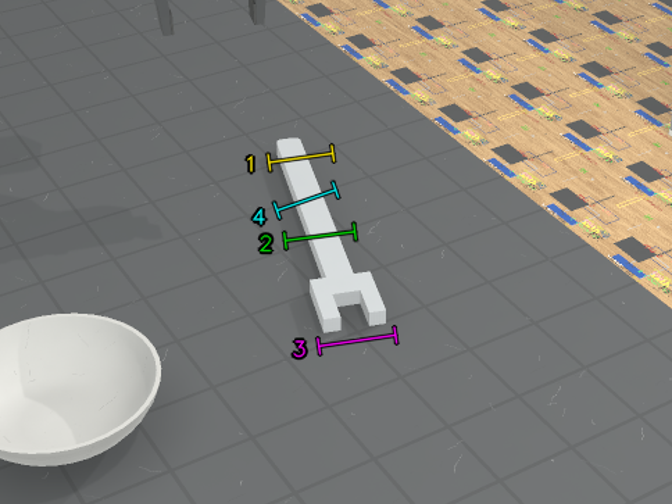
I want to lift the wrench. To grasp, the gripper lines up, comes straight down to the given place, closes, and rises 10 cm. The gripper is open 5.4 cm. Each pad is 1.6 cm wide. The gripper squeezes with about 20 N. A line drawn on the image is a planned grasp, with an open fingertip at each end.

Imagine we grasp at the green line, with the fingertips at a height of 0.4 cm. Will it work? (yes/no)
yes
